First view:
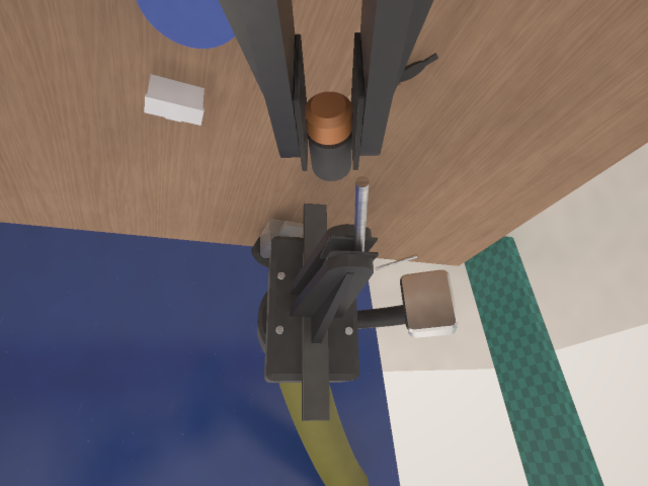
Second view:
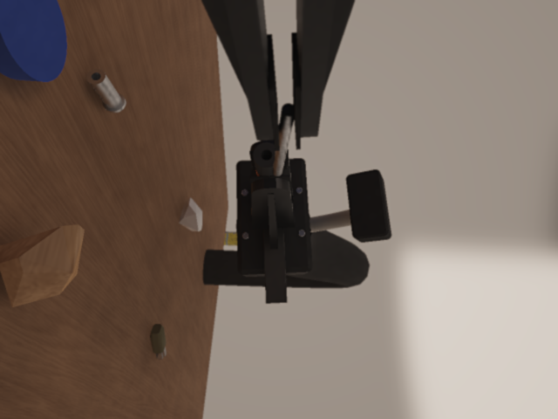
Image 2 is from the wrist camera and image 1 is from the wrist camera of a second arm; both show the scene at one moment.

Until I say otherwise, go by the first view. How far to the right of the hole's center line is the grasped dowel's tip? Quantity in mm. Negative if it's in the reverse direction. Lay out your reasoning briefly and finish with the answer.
Tip at (362, 181), hole at (331, 164)
Gap along the axis ≈ 3.2 mm
Pushed straight in, it lands at (362, 175)
Its miss has a component of 31.1 px right
Scale that way ≈ 3.44 px/mm
Offset = 31.1 / 3.44 = 9.0 mm
Answer: 9.0

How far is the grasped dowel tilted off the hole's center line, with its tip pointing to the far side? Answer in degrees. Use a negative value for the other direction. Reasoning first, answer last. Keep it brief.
Tip at (362, 181)
30 mm back along its center line: (359, 231)
If it were straight, that would be at (359, 226)
The difference has a component of 4.4 px to the near side
At about 2.46 px/mm, that's 4.4 / 2.46 = 1.8 mm
Its back end leans asin(1.8 / 30) = 3° that way, so its tip points to the far side
Answer: 3

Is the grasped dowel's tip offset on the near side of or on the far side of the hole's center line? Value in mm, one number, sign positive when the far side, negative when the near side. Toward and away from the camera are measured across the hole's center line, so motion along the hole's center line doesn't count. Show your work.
The first view: tip at (362, 181), hole at (331, 164)
The second view: tip at (277, 171), hole at (266, 154)
Let g be the gap along the axis, d the offset away from the first view's camera, and s the offset to the right in the first view
s ≈ 9.1 mm
In the first view it looks 5.6 mm out along the axis: 0.58 g - 0.81 d + 0.05 s = 5.6
In the second view it looks 3.9 mm across the axis (right is positive): -1.0 d - 0.01 s = 3.9
Solving: g = 3.3 mm, d = -4.0 mm
Answer: -4.0

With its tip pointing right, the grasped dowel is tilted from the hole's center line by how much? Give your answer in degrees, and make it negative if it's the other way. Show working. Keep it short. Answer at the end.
Tip at (362, 181)
30 mm back along its center line: (359, 231)
If it were straight, that would be at (359, 226)
The difference has a component of 0.5 px right
At about 2.74 px/mm, that's 0.5 / 2.74 = 0.2 mm
Its back end leans asin(0.2 / 30) = 0° that way
Answer: 0
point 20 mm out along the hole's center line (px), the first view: (333, 199)
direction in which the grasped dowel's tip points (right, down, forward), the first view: [-0.06, -0.46, -0.89]
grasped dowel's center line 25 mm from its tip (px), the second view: (281, 149)
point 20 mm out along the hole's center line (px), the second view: (264, 135)
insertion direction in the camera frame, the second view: [0.00, 0.21, 0.98]
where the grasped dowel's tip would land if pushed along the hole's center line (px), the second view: (277, 173)
